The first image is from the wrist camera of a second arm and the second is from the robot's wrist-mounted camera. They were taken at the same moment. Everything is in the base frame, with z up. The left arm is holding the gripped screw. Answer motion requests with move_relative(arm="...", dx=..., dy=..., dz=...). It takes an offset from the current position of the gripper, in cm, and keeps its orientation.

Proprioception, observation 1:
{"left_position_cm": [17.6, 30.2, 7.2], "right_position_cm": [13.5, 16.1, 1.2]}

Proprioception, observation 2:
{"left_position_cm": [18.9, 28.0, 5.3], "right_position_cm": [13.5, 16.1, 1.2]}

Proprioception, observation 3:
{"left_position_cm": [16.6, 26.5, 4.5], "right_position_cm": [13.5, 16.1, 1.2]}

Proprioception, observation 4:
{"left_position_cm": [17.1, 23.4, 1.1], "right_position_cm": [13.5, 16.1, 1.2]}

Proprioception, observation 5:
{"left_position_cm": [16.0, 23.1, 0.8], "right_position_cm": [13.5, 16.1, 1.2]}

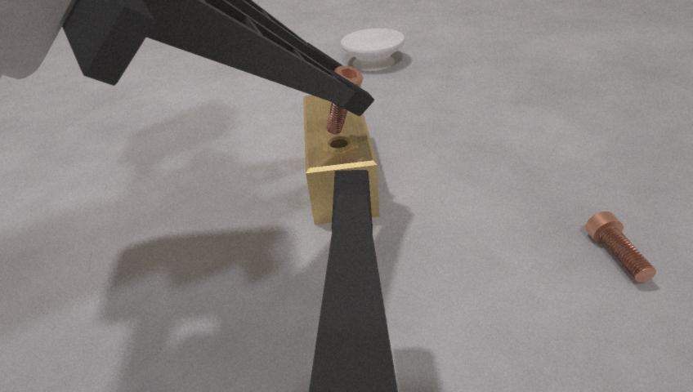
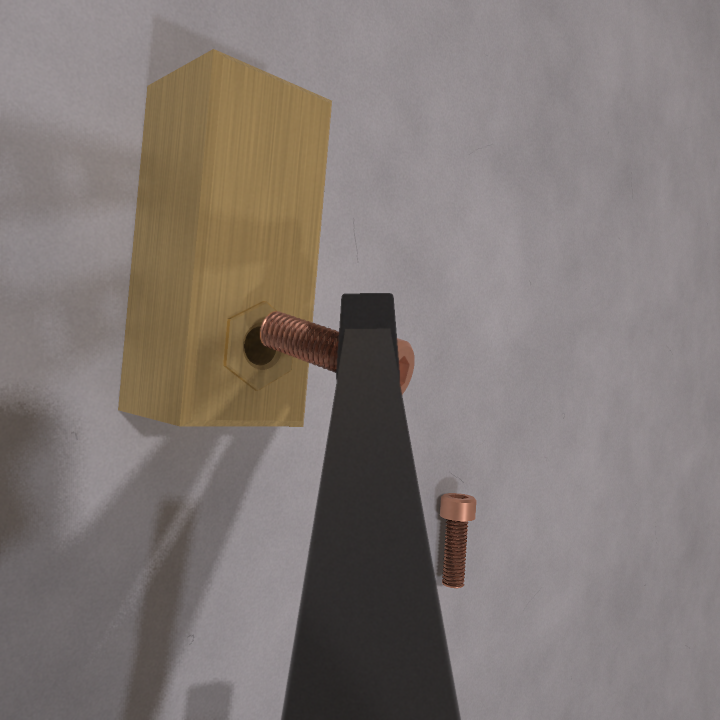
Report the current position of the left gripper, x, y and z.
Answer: [16.0, 23.1, 0.8]

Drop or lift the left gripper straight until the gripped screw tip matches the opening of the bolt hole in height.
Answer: move_relative(arm="left", dx=0.0, dy=0.0, dz=-0.5)
